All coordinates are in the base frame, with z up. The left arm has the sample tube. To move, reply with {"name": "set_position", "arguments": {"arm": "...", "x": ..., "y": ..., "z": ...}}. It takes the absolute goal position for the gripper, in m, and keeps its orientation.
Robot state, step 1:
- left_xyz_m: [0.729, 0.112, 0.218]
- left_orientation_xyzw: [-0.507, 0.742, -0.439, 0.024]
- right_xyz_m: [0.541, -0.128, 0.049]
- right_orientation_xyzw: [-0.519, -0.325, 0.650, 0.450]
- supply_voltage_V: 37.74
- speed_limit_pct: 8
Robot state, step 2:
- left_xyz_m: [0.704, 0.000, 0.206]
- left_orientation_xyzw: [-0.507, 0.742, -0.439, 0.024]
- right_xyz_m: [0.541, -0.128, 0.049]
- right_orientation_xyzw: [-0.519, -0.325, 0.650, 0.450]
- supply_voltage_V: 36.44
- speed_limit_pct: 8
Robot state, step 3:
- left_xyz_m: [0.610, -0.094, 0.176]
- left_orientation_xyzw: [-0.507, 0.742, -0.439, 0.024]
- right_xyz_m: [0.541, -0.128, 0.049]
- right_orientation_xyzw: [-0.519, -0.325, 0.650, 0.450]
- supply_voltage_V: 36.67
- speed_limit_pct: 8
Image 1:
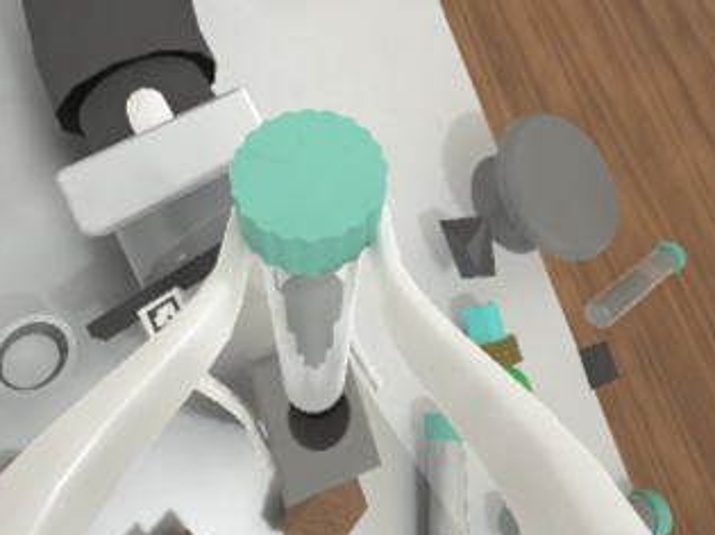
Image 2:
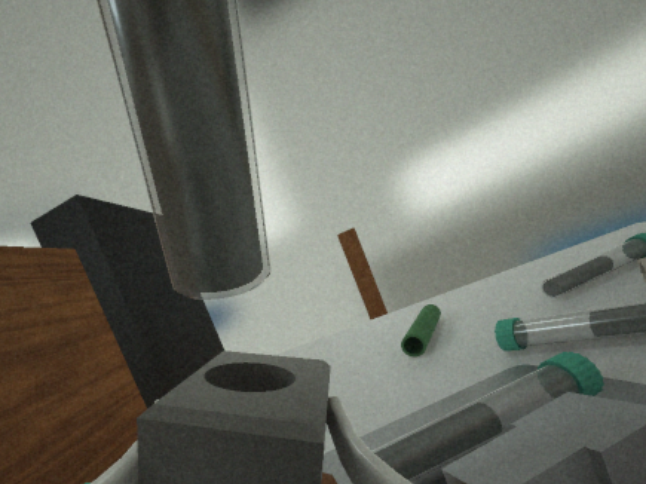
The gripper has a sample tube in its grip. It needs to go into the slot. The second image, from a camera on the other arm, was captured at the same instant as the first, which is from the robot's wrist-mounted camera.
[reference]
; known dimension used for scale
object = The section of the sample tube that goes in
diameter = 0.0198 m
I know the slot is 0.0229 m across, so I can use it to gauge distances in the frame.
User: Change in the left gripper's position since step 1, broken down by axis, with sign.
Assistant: [-0.119, -0.206, -0.042]

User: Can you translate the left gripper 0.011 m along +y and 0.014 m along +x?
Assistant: {"name": "set_position", "arguments": {"arm": "left", "x": 0.624, "y": -0.083, "z": 0.176}}
